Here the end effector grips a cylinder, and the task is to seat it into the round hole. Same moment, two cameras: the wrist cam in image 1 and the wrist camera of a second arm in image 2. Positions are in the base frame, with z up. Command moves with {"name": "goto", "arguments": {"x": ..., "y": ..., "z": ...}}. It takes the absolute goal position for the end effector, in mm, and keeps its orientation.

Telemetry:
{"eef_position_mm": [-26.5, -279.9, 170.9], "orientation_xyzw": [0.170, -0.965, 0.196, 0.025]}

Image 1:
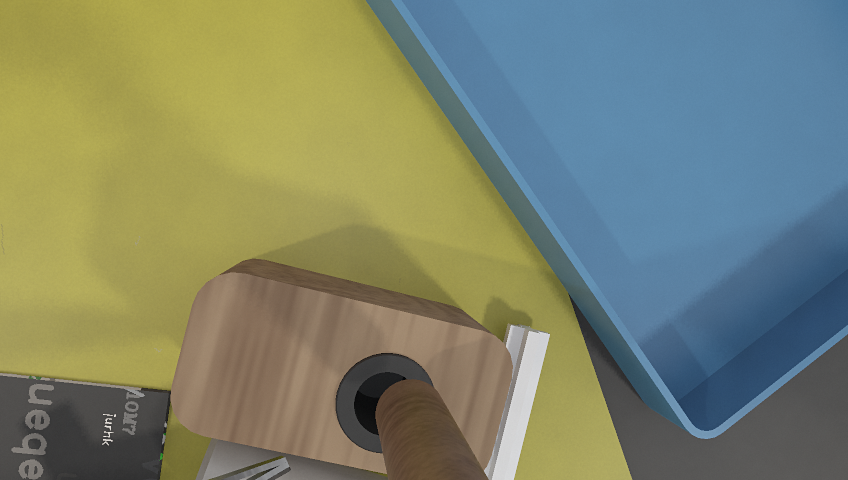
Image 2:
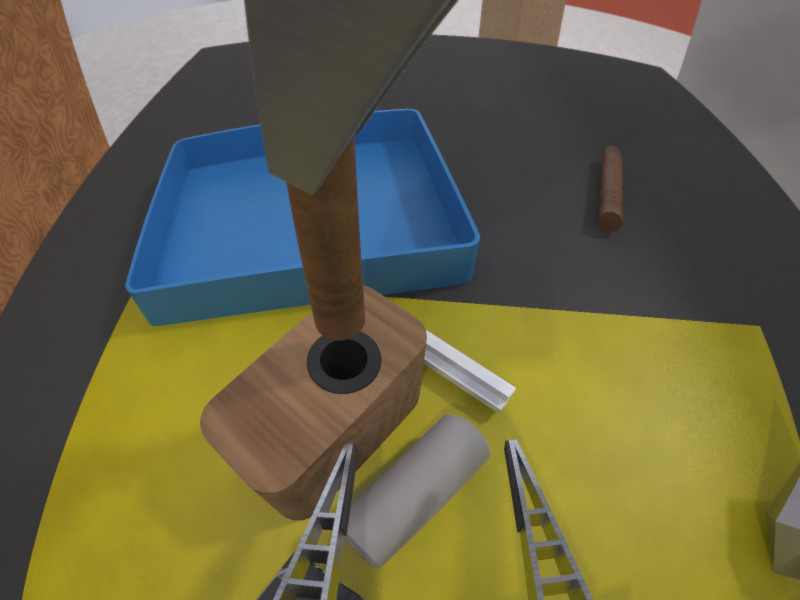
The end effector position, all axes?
[-26.5, -279.9, 170.9]
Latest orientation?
[0.170, -0.965, 0.196, 0.025]
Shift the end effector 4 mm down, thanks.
{"name": "goto", "arguments": {"x": -26.5, "y": -279.9, "z": 166.9}}
